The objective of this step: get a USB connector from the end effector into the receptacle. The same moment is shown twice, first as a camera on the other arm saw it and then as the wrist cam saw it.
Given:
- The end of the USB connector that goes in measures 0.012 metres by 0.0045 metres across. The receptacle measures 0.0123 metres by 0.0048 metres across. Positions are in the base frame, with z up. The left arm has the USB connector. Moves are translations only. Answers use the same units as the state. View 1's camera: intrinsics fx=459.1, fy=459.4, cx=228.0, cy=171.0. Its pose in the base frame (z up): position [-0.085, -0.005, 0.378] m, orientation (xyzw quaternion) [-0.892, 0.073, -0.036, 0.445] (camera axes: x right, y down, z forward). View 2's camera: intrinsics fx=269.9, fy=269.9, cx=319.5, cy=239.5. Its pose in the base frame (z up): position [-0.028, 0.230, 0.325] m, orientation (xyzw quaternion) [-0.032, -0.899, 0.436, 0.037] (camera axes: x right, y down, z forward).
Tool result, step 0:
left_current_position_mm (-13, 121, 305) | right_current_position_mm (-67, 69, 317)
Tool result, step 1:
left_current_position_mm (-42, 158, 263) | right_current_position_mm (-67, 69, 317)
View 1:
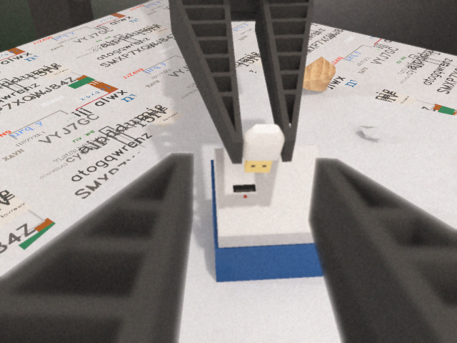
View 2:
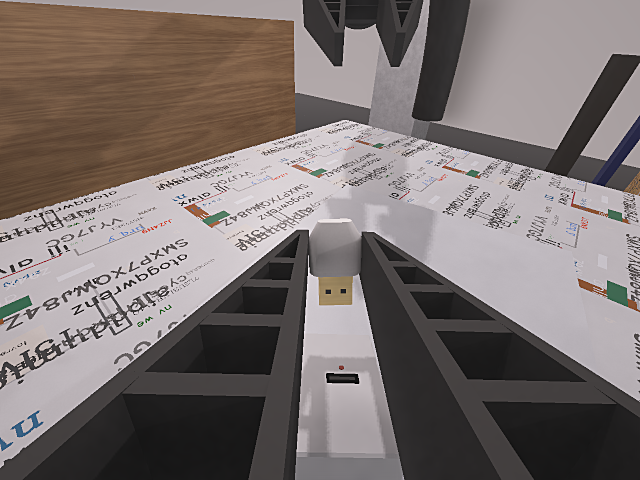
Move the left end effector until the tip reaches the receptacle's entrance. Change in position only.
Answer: (-2, 16, -25)
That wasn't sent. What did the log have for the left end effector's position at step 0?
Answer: (-13, 121, 305)
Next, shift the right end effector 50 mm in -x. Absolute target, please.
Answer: (-117, 69, 317)
